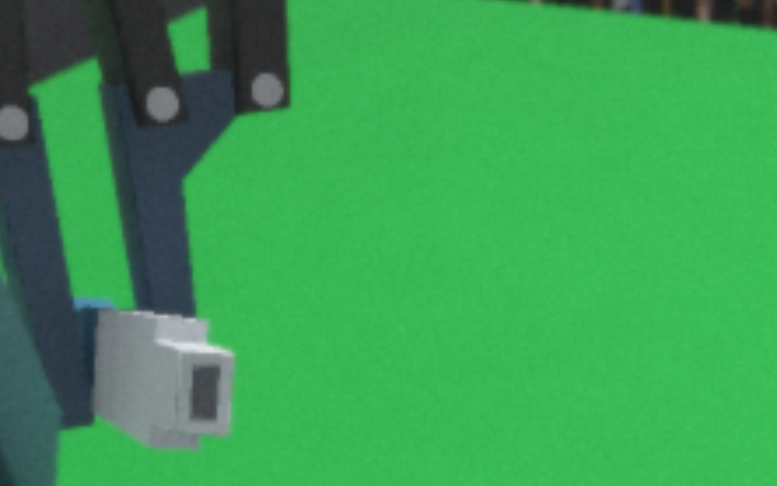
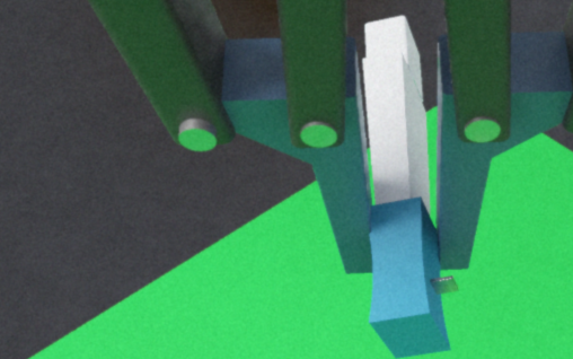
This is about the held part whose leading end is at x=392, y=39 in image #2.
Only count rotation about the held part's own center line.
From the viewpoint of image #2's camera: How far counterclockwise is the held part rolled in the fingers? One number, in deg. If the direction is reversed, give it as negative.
14

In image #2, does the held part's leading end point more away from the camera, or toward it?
Away
